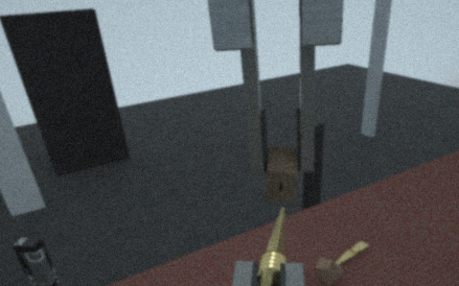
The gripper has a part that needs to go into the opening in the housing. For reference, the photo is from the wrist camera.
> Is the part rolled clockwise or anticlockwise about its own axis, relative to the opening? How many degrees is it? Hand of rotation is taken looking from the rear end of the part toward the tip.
Hard to tell from this view: probably between 7.0° anticlockwise and 37.0° anticlockwise. A closer look or another angle would help.

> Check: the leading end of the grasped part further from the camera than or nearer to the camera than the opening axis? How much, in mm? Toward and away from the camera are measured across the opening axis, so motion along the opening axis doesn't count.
0.2 mm nearer

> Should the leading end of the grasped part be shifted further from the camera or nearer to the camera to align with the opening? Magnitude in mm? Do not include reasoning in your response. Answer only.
0.2 mm further

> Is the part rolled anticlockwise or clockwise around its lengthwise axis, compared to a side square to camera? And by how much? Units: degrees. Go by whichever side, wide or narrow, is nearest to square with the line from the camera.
Can't tell exactly from this view: somewhere between 9.0° anticlockwise and 40.0° anticlockwise. I'd look again from closer, or from another side.

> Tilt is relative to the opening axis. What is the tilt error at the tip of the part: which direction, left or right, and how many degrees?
Right, 4.9°

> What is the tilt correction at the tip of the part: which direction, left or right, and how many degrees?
Left, 4.9°

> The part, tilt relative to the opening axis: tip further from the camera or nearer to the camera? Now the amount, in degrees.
2.8° further

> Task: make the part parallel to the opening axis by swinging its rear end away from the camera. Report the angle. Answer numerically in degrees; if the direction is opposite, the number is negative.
2.8

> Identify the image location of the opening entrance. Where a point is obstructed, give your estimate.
(280, 187)

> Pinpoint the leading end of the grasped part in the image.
(283, 211)

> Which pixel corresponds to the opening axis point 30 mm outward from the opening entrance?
(279, 225)

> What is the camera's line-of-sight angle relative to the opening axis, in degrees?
36.0

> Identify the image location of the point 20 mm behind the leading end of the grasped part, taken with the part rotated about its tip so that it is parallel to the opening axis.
(282, 239)

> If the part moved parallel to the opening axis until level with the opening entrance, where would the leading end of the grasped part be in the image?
(284, 187)

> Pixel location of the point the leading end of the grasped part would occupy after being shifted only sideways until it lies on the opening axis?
(279, 211)
